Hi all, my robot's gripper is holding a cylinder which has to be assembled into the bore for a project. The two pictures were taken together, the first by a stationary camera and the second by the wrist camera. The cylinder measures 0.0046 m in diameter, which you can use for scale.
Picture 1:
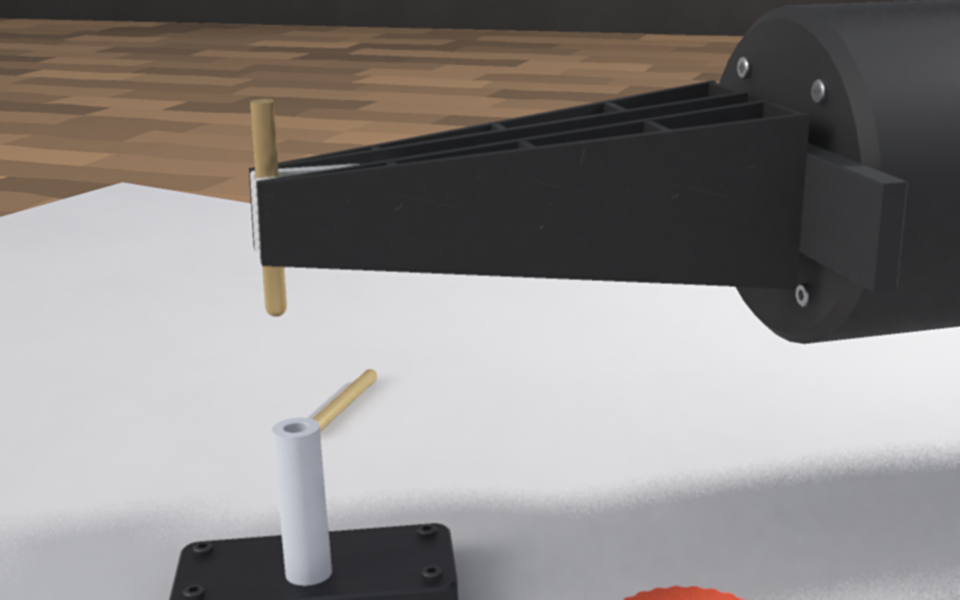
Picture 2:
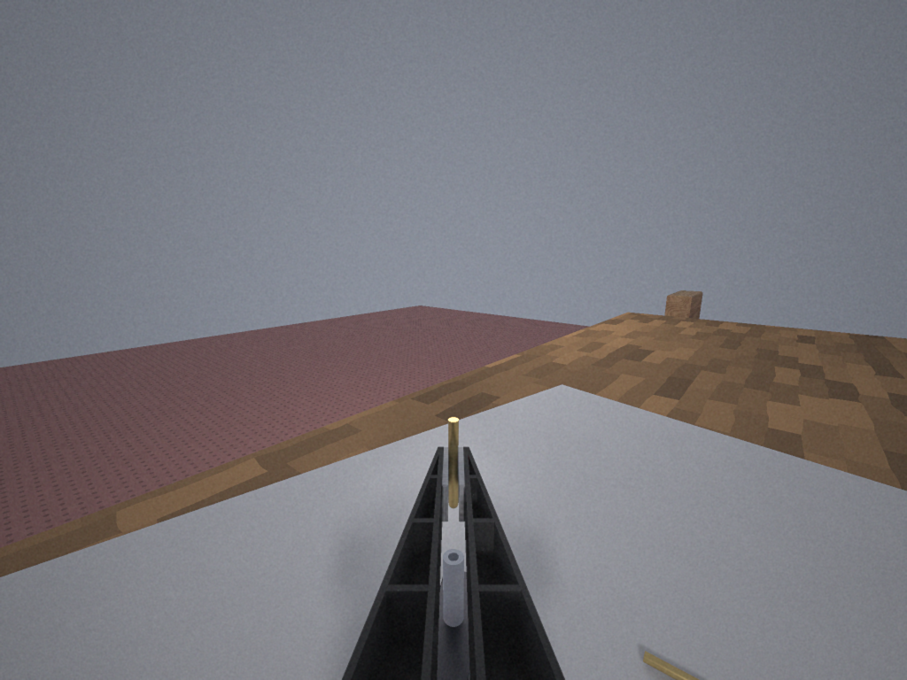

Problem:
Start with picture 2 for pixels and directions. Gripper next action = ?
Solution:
Shift the cylinder 2 mm nearer to the camera. Then guide it straight in.
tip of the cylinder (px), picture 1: (276, 316)
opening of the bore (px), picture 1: (295, 427)
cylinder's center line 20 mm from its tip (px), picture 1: (270, 223)
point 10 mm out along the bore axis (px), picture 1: (292, 384)
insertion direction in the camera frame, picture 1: [0.04, 0.95, 0.32]
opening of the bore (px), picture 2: (453, 556)
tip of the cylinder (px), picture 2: (453, 507)
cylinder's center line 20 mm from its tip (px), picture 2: (453, 469)
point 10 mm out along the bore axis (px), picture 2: (453, 538)
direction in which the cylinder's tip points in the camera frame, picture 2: [0.00, 0.97, 0.24]
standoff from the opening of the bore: 26 mm
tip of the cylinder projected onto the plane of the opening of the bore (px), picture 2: (453, 553)
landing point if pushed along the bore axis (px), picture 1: (286, 428)
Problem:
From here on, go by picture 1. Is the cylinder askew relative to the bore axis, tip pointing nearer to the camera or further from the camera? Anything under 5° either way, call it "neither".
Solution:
neither
